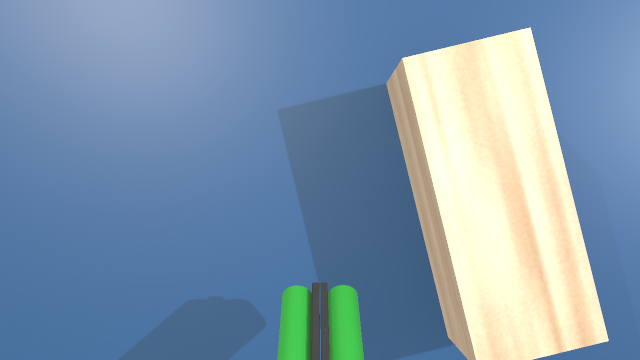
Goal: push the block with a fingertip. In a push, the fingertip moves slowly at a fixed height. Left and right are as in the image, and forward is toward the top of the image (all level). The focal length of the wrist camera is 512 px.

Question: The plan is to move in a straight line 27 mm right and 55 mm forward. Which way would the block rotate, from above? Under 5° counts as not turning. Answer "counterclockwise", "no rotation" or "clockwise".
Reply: clockwise

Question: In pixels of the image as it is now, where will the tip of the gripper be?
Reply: (434, 65)

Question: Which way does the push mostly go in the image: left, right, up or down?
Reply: up
